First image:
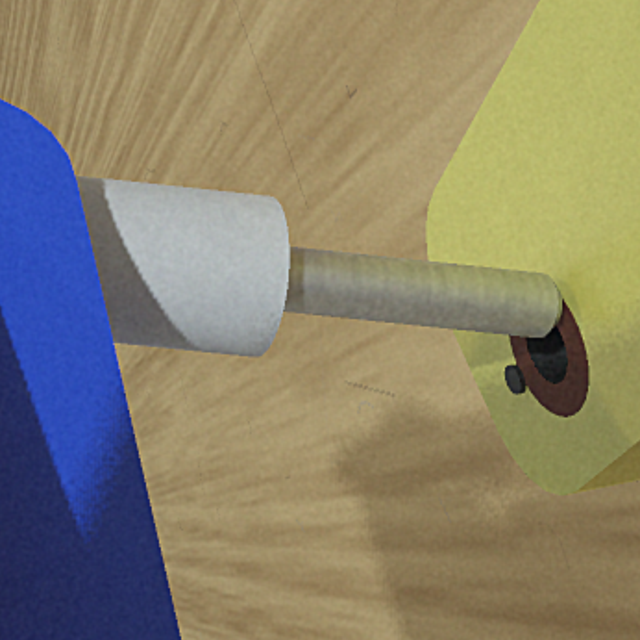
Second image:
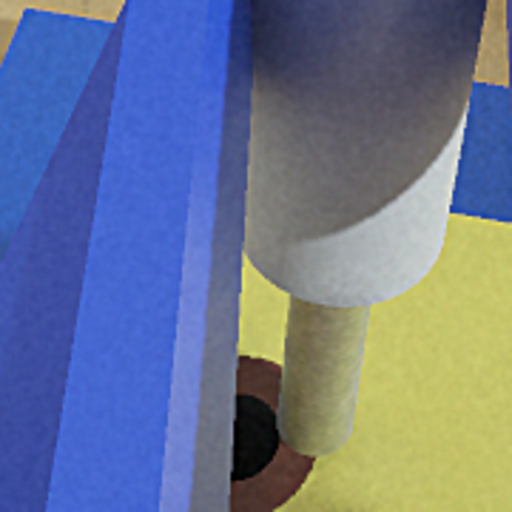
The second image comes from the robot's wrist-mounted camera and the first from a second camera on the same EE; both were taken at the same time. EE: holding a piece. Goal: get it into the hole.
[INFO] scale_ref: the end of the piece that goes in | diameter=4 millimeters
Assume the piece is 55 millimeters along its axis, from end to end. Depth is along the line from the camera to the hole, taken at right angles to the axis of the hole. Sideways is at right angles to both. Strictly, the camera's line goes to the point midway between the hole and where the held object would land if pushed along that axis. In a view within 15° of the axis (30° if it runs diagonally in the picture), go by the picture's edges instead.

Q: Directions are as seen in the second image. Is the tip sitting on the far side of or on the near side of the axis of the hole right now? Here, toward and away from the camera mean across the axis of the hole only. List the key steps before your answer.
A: The second image: tip at x=314, y=428, hole at x=237, y=437
The first image: tip at x=549, y=306, hole at x=546, y=346
Let g be the gap along the axis, d the offset away from the second image's camera, and s the offset to the right in the second image
s ≈ 3.9 mm
In the second image it looks -1.6 mm out along the axis: 0.38 g + 0.92 d - 0.04 s = -1.6
In the first image it looks -0.8 mm out along the axis: 0.89 g + 0.39 d - 0.23 s = -0.8
Solving: g = 1.0 mm, d = -2.0 mm
Answer: Near side

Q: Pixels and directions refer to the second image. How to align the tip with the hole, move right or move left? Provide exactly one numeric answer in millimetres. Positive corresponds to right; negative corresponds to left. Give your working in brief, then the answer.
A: Tip at x=314, y=428, hole at x=237, y=437
Gap along the axis ≈ 0.9 mm
Pushed straight in, it lands at x=316, y=434
Its miss has a component of 73.8 px right
Scale that way ≈ 19.15 px/mm
Offset = 73.8 / 19.15 = 3.9 mm
Answer: -3.9

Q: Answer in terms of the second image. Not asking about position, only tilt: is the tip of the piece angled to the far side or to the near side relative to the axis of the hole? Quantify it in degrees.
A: 6° to the near side
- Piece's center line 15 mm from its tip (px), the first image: x=309, y=281
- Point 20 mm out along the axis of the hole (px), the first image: x=242, y=406
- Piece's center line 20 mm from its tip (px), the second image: x=343, y=190
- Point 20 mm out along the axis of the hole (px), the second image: x=158, y=282
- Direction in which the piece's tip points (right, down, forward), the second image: [-0.09, 0.75, 0.65]
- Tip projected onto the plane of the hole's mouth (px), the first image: x=564, y=303

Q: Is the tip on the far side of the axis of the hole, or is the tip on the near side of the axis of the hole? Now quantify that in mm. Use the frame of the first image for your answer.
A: 3.6 mm to the near side
